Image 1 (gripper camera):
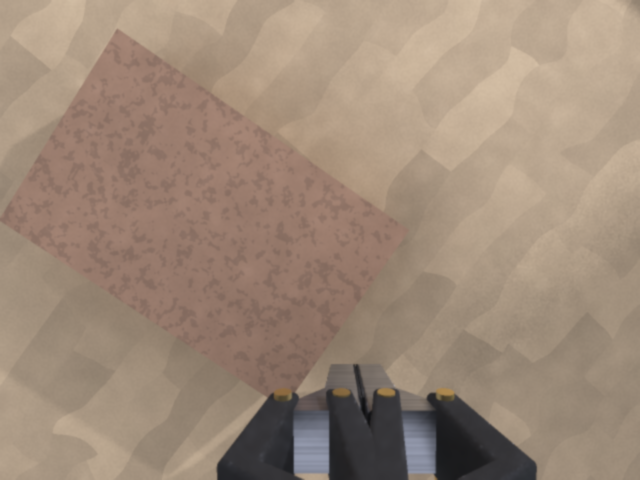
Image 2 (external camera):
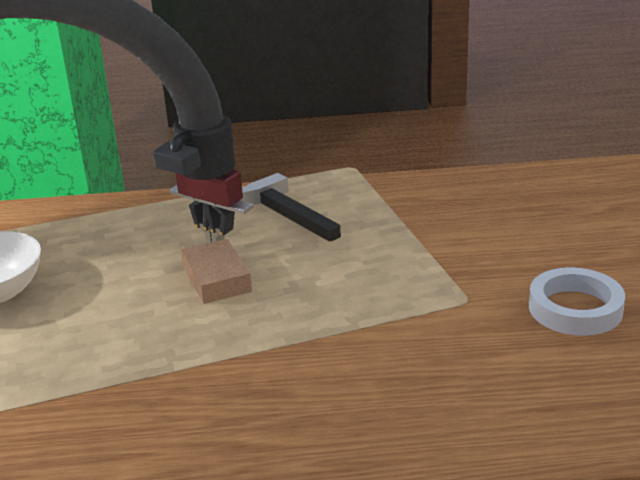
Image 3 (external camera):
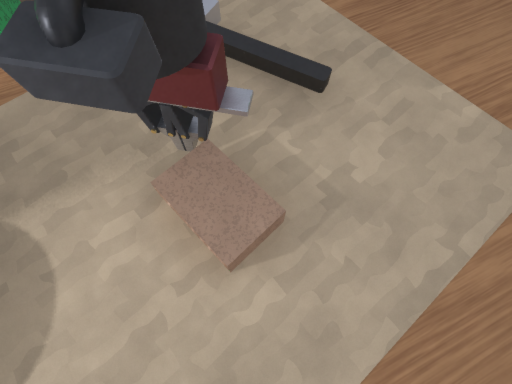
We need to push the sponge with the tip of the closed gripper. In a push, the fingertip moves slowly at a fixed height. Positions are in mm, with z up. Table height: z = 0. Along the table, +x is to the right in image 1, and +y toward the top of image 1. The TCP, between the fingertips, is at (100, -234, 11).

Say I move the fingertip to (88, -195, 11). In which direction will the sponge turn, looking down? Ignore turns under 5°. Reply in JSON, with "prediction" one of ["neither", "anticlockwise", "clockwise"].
{"prediction": "anticlockwise"}
